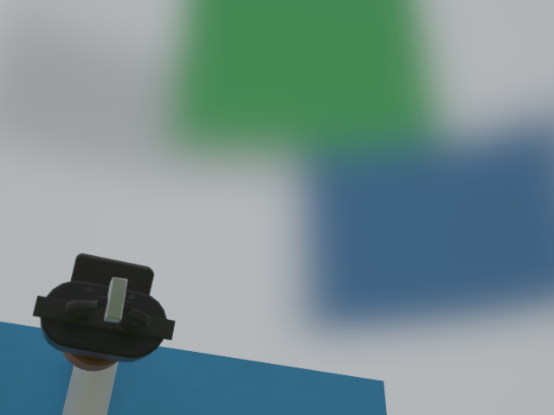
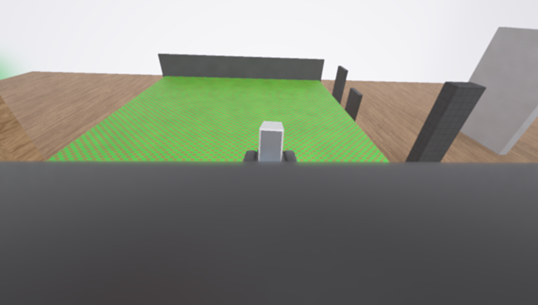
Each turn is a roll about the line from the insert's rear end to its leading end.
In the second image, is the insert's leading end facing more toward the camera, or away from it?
away
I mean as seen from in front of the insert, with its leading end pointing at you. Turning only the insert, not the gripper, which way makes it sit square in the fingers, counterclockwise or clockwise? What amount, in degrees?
clockwise, 3 degrees
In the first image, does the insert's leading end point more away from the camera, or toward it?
toward
